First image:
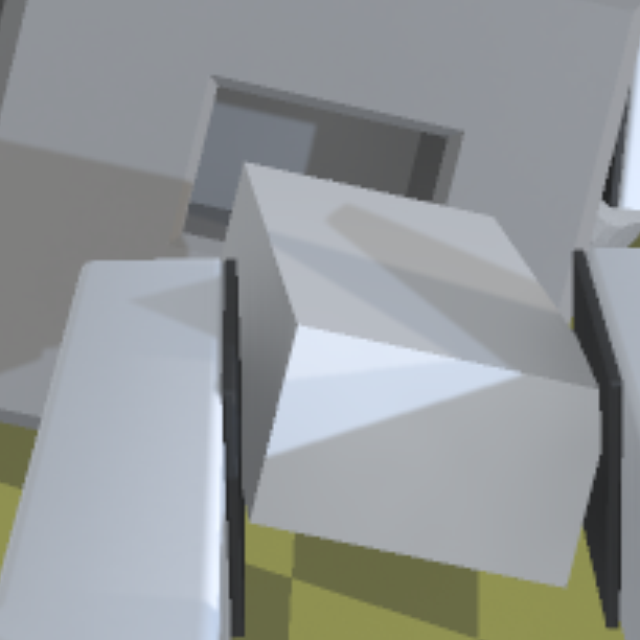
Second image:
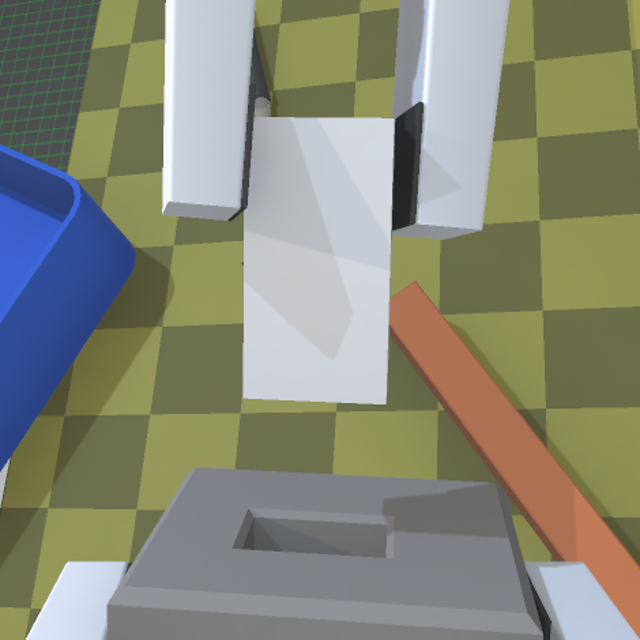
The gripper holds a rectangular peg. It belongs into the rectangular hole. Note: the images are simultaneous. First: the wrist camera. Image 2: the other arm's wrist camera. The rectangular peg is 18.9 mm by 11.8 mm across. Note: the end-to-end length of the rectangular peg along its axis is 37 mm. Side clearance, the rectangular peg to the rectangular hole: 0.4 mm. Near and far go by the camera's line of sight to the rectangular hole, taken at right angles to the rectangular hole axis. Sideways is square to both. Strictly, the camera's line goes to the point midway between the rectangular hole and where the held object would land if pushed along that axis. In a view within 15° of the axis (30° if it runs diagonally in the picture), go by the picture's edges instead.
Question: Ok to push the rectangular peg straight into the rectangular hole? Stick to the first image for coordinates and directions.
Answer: Yes. It's lined up and straight, so guide it straight in.
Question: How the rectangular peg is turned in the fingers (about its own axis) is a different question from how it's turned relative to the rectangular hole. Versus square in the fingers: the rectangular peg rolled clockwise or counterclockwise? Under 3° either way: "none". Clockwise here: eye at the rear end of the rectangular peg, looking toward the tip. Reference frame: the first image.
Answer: Clockwise
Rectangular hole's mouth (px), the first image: (316, 188)
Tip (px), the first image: (350, 266)
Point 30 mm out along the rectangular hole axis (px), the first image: (367, 302)
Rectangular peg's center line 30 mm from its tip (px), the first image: (414, 414)
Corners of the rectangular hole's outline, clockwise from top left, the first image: (218, 88), (450, 140), (413, 286), (182, 236)
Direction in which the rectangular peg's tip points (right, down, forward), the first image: [-0.07, -0.07, 1.00]
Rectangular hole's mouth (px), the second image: (316, 531)
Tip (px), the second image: (317, 389)
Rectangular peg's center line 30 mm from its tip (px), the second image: (321, 169)
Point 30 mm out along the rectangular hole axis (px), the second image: (319, 322)
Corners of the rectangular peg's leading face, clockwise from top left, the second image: (256, 376), (387, 381), (386, 404), (243, 398)
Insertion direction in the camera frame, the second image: [-0.01, 0.98, 0.17]
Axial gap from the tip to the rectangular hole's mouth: 20.5 mm
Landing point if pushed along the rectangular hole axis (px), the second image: (315, 530)
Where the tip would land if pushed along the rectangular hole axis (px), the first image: (317, 192)
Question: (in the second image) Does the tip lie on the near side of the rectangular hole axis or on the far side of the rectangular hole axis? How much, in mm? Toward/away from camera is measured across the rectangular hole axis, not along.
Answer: Far side, 0.3 mm
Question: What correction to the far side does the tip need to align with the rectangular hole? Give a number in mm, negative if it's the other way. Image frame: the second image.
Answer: -0.3
